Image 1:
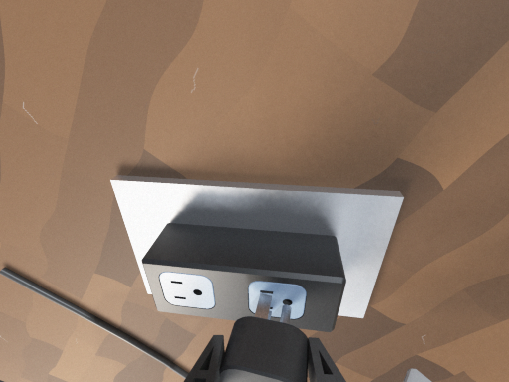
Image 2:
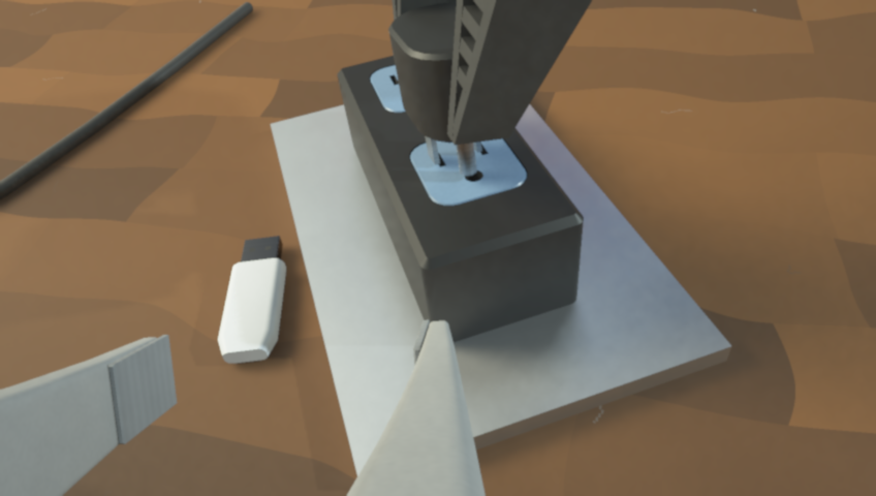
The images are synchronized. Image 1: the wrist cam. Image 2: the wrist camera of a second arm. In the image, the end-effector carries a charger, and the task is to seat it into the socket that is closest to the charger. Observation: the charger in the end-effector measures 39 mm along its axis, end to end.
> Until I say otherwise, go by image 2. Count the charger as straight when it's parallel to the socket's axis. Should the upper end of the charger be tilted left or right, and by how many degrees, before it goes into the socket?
Right, 2 degrees
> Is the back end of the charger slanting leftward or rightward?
It slants leftward.
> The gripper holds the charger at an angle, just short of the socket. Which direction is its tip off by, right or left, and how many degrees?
Right, 2 degrees
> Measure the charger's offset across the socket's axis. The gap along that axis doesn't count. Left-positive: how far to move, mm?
-1 mm
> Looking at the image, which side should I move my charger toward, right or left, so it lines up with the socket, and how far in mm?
Right, 1 mm
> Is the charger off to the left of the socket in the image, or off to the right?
It's off to the left.
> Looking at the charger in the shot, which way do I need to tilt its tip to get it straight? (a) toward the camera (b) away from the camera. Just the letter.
b
